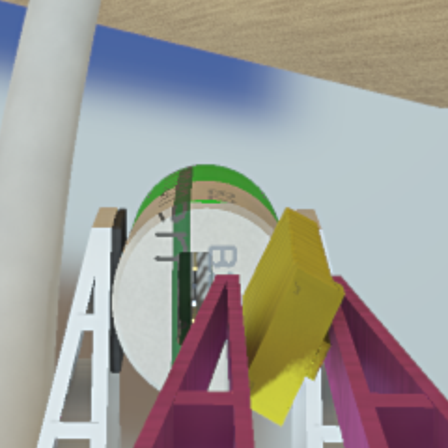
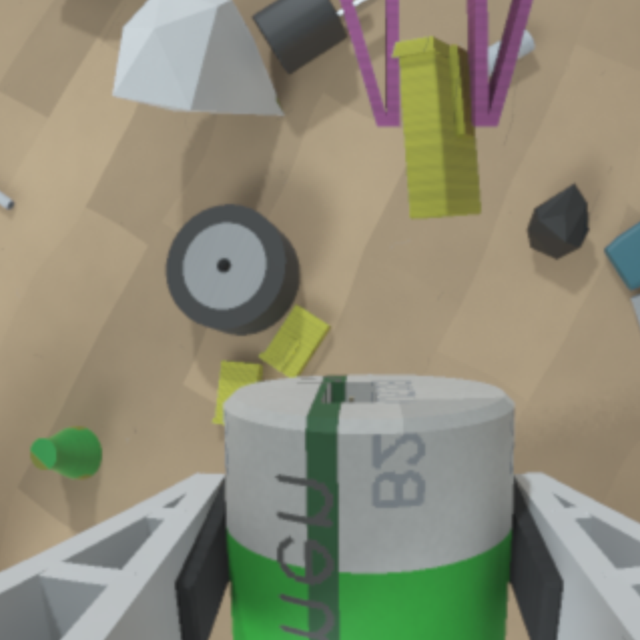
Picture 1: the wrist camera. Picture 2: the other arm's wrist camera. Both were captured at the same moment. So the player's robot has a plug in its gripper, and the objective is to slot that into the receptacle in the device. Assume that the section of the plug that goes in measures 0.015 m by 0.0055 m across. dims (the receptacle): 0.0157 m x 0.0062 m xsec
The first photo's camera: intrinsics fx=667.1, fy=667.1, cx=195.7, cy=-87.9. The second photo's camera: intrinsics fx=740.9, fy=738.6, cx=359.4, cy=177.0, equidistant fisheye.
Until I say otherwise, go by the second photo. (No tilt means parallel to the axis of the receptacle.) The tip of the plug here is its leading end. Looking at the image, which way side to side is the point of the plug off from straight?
Right

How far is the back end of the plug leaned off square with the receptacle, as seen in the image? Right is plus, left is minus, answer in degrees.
-4°

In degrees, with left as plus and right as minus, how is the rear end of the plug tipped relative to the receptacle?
+4°

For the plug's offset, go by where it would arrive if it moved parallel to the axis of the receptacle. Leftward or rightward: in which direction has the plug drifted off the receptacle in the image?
Rightward

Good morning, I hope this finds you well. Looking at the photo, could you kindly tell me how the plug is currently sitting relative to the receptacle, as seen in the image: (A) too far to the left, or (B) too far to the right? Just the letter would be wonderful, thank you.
B

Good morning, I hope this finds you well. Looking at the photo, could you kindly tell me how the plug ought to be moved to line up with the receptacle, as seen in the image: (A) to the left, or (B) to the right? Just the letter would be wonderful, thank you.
A

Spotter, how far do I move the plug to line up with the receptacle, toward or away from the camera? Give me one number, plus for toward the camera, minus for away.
+14.5 mm

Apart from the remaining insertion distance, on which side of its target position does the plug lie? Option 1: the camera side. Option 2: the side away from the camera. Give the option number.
2

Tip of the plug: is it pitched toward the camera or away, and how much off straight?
Away, 4°

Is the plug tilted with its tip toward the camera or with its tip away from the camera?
It's tilted 4° with its tip away from the camera.
